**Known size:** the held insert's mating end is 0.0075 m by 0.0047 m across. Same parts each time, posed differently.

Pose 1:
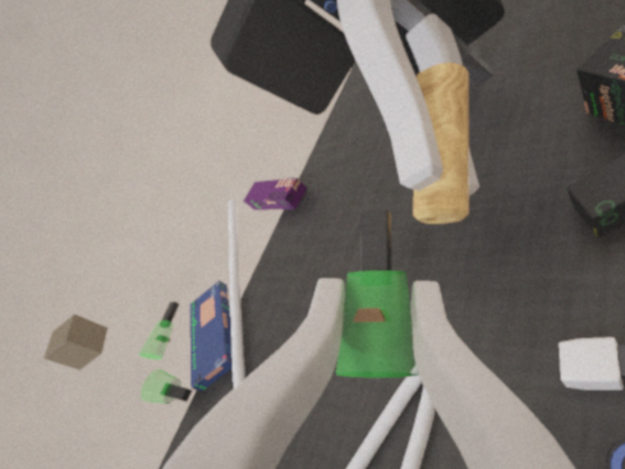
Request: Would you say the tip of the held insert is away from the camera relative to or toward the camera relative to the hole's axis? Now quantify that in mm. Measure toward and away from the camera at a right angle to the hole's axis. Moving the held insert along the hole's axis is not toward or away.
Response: Toward, 20.7 mm
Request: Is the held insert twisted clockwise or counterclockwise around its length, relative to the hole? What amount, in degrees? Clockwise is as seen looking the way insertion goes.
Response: Clockwise, 27°
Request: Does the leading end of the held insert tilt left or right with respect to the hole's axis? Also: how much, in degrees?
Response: Left, 2°

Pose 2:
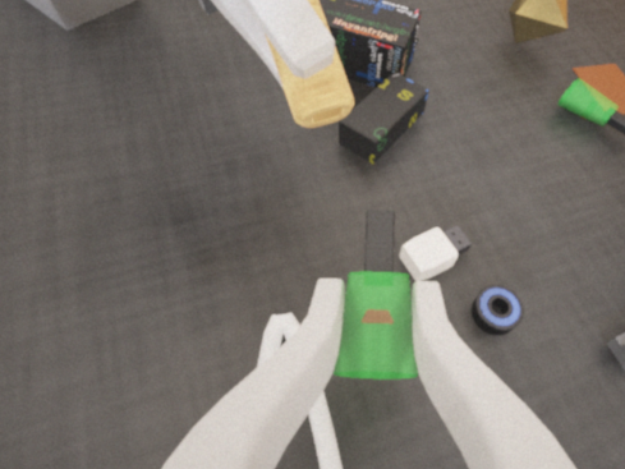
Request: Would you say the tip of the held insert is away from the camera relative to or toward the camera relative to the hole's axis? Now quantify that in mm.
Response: Toward, 4.0 mm
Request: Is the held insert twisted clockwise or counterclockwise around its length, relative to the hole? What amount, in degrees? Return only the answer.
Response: Counterclockwise, 7°
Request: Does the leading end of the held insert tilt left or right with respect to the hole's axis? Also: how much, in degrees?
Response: Right, 21°

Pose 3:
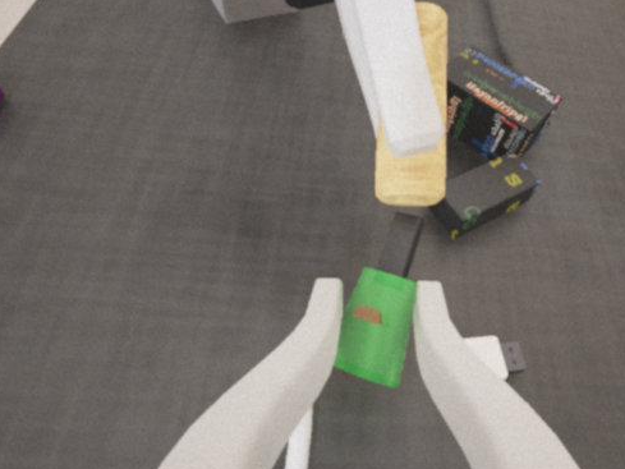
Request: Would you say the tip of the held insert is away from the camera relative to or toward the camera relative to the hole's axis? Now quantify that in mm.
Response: Away, 6.3 mm
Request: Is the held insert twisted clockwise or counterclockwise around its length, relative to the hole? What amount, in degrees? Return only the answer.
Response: Counterclockwise, 24°
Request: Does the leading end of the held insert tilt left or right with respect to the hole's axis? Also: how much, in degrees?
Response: Right, 17°

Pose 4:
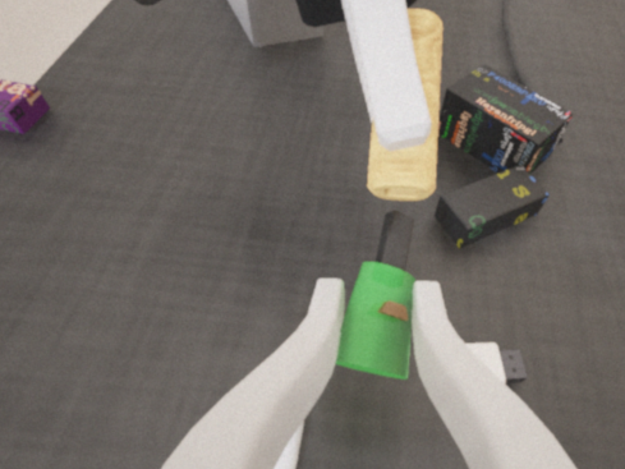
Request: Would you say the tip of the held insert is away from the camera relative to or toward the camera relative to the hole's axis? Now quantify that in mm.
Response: Away, 9.3 mm
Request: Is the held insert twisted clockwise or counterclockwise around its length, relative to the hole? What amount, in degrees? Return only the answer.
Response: Clockwise, 34°
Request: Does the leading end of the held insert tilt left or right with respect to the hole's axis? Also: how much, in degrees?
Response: Right, 7°

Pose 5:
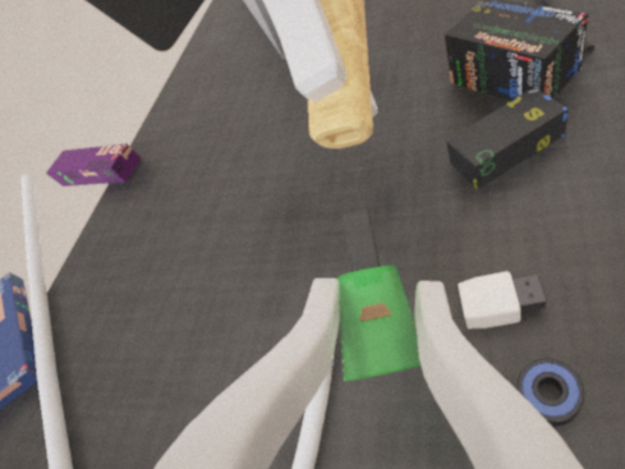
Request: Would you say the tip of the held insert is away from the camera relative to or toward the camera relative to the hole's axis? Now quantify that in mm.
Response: Away, 1.7 mm
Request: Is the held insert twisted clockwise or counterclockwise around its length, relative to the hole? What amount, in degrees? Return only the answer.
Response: Clockwise, 23°
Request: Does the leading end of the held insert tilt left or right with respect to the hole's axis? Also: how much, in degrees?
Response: Left, 7°

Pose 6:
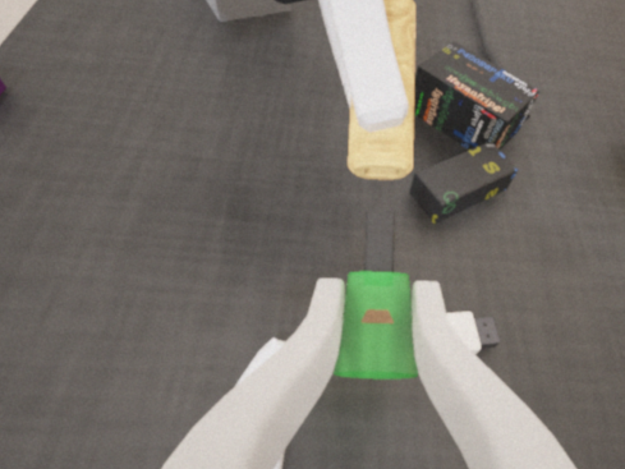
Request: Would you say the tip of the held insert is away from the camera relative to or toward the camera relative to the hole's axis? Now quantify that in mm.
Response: 0.0 mm
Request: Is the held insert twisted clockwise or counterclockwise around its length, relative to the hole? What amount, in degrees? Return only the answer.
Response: 0°
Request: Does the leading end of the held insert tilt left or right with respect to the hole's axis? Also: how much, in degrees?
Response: 0°

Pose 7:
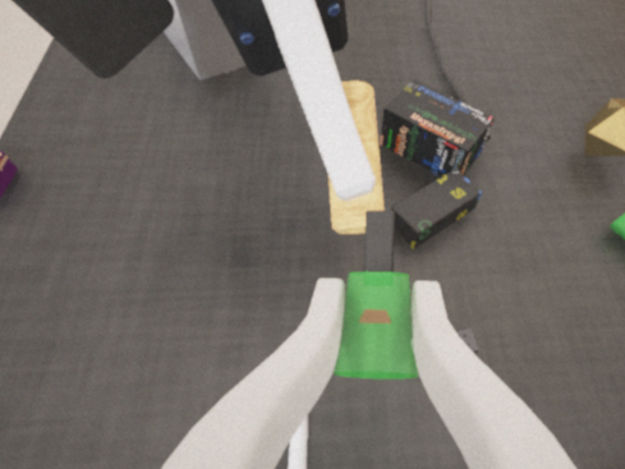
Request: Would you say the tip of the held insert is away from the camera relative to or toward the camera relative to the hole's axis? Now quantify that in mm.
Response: Toward, 26.2 mm
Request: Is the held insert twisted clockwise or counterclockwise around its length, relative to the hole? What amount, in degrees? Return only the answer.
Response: Counterclockwise, 4°
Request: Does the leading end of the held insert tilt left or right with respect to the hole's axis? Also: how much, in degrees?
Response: Right, 6°

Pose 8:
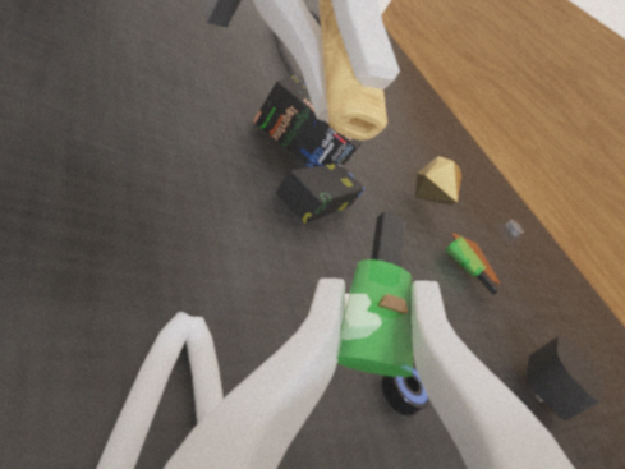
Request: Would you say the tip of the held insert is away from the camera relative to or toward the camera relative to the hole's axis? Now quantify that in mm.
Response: Away, 4.6 mm
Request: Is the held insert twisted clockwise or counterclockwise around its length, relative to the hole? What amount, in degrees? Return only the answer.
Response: Counterclockwise, 7°
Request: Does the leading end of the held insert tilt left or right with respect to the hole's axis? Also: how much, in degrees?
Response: Right, 12°
